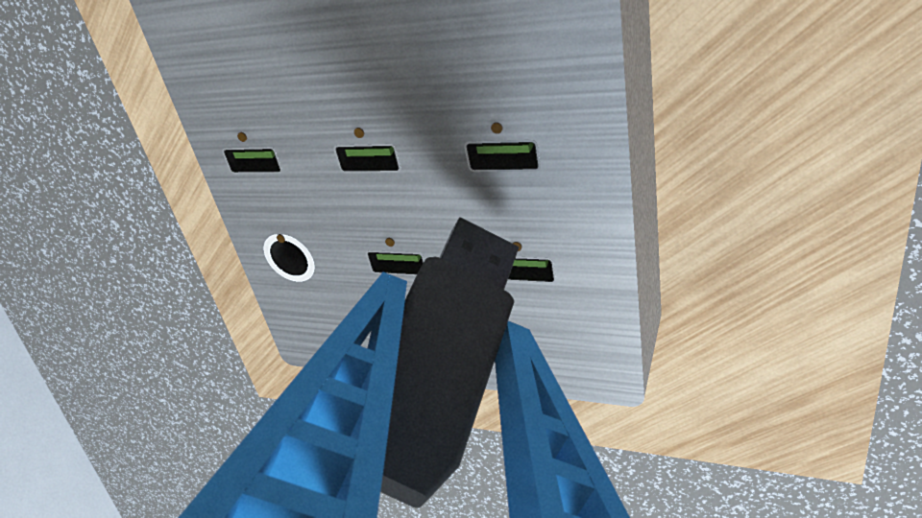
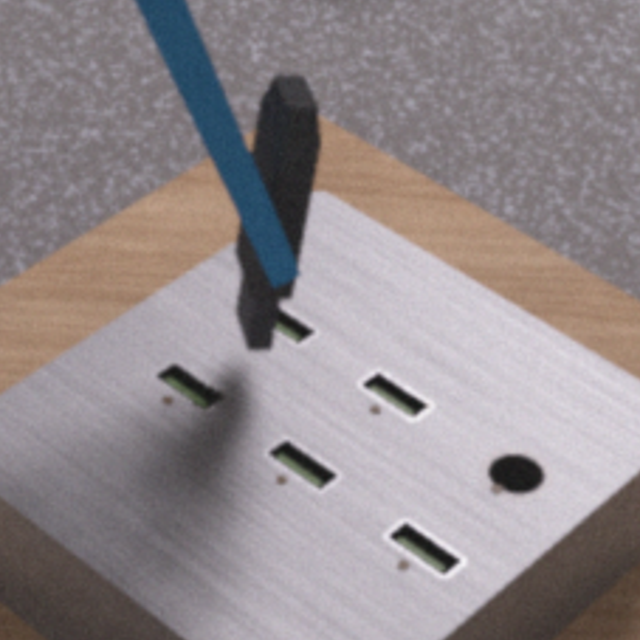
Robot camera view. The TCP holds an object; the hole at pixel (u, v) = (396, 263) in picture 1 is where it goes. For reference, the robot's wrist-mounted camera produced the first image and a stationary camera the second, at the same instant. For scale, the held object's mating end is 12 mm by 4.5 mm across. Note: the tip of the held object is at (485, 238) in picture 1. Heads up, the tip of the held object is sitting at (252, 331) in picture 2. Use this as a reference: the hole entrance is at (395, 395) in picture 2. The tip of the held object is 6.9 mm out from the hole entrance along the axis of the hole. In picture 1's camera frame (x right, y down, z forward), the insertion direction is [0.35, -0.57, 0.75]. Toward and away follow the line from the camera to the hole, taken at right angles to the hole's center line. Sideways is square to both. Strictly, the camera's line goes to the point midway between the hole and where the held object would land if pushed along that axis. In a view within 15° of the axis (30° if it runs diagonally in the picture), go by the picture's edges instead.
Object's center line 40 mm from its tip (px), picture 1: (409, 427)
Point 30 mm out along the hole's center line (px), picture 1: (327, 358)
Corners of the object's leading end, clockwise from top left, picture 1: (460, 215), (520, 246), (509, 260), (451, 230)
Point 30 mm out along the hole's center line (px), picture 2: (407, 266)
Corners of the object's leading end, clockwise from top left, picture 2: (234, 312), (258, 312), (272, 351), (247, 351)
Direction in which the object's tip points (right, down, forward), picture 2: [-0.14, 0.85, 0.50]
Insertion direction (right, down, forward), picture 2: [-0.02, 0.78, 0.62]
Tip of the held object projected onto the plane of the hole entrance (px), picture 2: (251, 360)
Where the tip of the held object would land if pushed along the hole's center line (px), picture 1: (496, 218)

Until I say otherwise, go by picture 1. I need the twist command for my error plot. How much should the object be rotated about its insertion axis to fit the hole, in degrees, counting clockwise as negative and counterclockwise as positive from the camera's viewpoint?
36°

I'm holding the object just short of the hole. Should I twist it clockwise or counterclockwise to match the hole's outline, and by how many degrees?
Counterclockwise, 36 degrees.

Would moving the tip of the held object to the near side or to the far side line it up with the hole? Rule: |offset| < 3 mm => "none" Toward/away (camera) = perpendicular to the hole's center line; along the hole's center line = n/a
Far side

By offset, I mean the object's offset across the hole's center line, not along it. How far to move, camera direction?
24.1 mm away from the camera.

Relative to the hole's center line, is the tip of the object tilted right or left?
Left

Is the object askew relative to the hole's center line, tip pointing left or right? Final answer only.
Left

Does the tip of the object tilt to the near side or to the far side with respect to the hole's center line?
Near side

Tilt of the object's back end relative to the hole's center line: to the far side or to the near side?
Far side
